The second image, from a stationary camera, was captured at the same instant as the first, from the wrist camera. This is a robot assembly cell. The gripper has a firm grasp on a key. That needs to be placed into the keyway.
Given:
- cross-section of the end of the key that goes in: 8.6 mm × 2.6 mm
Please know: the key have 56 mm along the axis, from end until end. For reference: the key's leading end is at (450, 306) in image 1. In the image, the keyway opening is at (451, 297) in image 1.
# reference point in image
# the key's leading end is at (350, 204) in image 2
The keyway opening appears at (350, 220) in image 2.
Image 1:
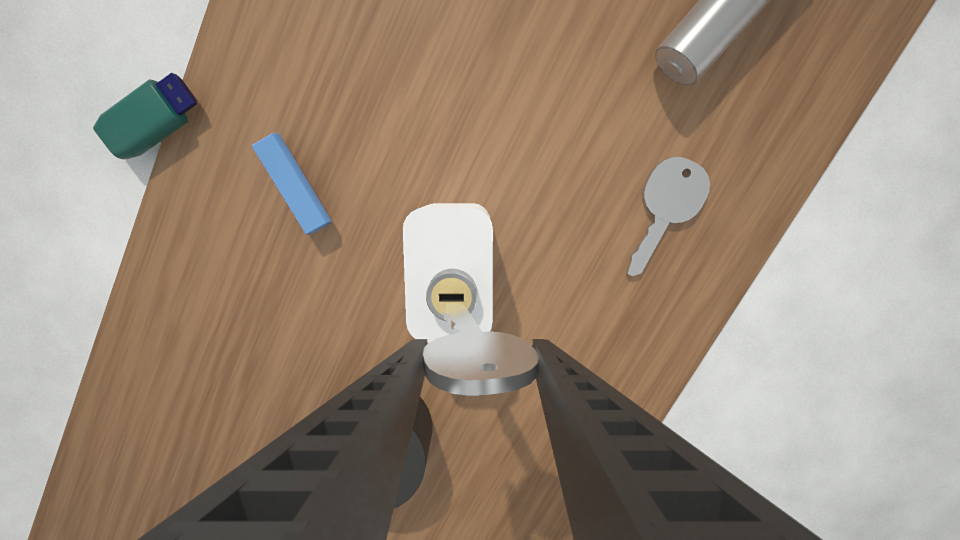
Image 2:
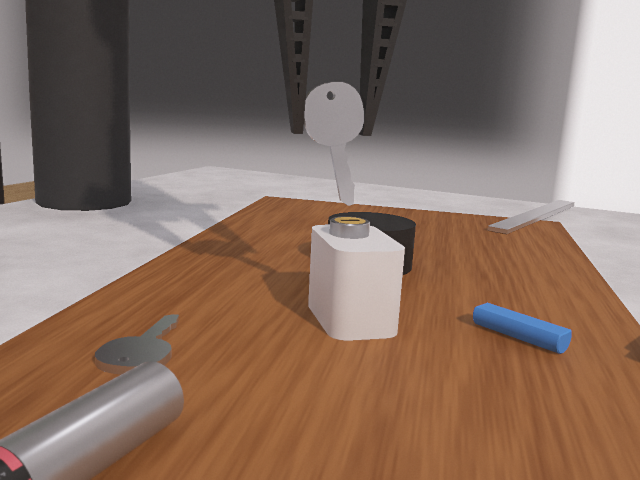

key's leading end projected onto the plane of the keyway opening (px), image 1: (451, 301)
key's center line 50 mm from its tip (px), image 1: (487, 373)
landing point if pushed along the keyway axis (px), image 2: (349, 219)
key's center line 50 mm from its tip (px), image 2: (330, 97)
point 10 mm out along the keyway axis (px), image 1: (449, 305)
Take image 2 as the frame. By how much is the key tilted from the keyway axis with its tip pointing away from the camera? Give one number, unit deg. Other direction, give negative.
+2.8
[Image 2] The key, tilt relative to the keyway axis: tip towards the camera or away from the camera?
away
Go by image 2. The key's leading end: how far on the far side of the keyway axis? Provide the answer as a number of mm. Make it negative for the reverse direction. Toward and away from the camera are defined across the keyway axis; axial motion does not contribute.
+1
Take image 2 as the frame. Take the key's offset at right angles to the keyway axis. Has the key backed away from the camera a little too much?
Yes
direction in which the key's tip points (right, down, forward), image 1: [-0.24, -0.22, 0.94]
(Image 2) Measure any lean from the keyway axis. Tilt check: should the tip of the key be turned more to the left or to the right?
left
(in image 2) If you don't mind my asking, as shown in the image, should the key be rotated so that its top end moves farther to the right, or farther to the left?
Its top end should move 13.8° farther to the right.
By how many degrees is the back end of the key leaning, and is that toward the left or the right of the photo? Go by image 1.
13.9°, toward the right.
